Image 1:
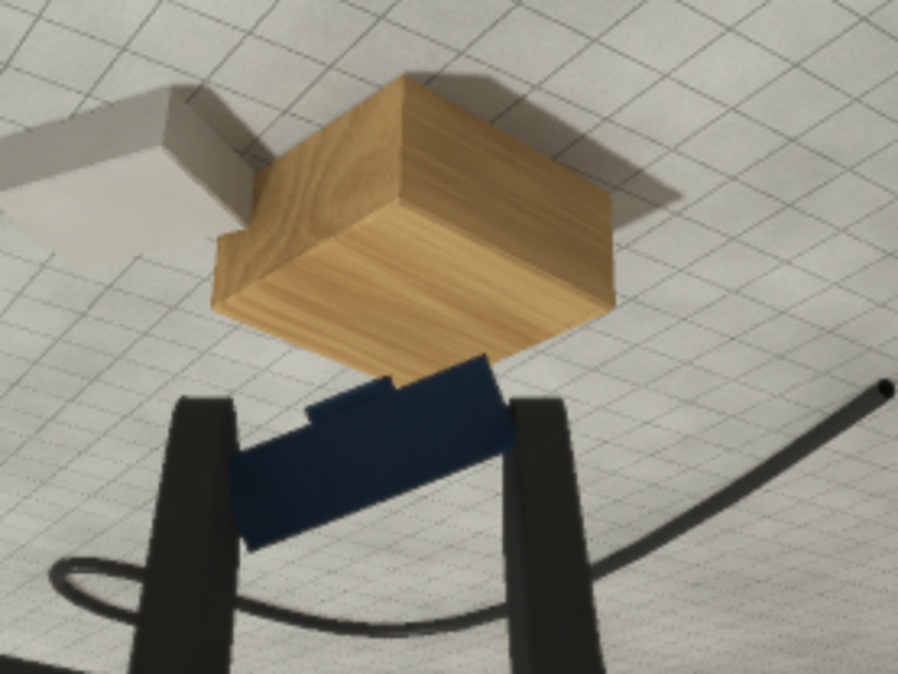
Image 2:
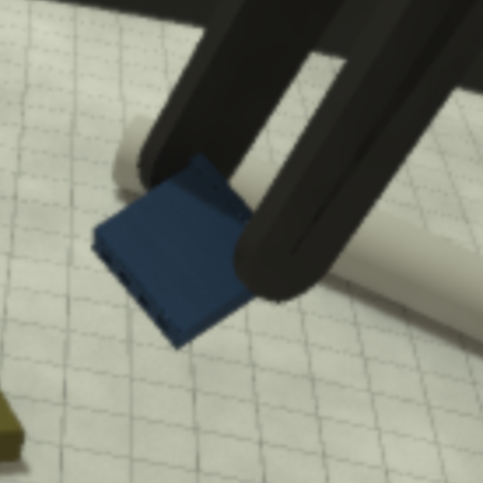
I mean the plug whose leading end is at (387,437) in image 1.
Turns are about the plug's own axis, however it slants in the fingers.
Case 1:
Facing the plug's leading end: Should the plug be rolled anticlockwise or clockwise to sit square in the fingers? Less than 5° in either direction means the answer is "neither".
anticlockwise
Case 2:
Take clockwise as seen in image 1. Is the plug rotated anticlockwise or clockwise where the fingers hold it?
anticlockwise
